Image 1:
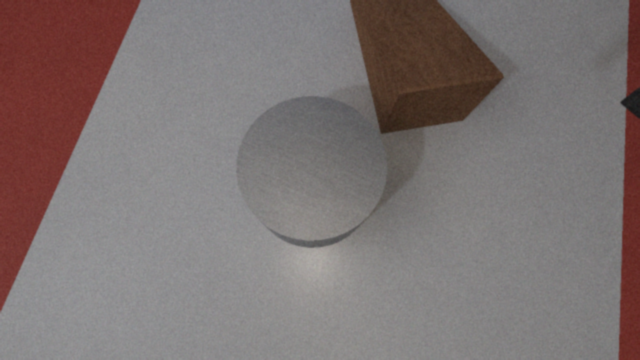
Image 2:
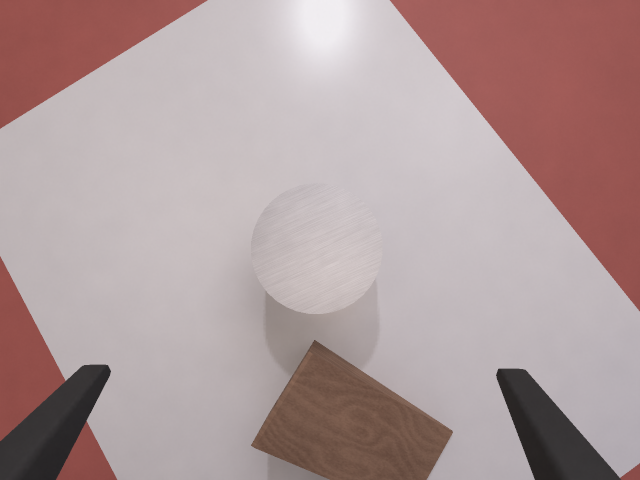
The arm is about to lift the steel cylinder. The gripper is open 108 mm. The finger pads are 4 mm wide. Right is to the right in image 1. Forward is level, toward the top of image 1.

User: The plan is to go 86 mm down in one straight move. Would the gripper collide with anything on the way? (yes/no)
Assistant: no
